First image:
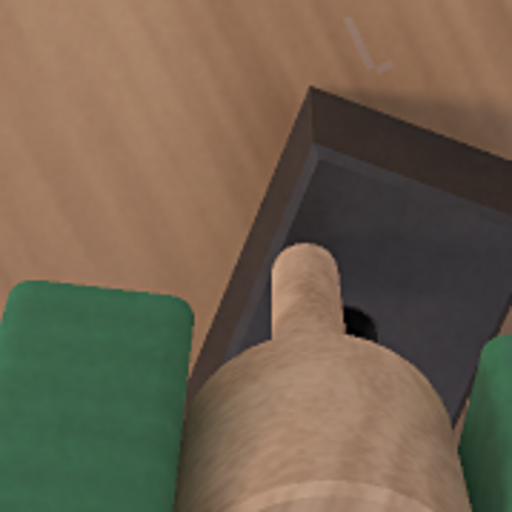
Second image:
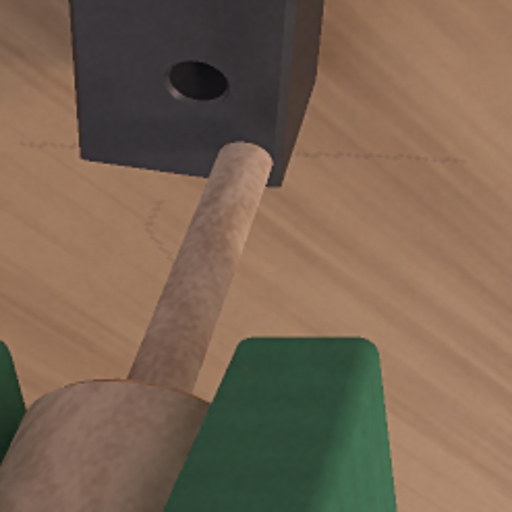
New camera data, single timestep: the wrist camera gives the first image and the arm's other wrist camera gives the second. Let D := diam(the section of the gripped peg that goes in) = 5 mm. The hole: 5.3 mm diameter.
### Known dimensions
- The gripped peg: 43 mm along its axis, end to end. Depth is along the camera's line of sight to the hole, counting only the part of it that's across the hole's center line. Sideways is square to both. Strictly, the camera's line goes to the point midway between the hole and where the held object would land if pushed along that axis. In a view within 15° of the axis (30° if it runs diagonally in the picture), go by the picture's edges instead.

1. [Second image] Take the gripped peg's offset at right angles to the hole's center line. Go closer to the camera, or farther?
Closer.
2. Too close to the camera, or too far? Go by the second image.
Too far.
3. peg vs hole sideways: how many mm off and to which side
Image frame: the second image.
6.7 mm, right
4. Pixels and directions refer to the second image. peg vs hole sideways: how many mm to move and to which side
6.7 mm, left
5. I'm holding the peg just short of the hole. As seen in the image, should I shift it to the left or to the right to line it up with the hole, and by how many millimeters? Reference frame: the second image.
To the left, 6.7 mm
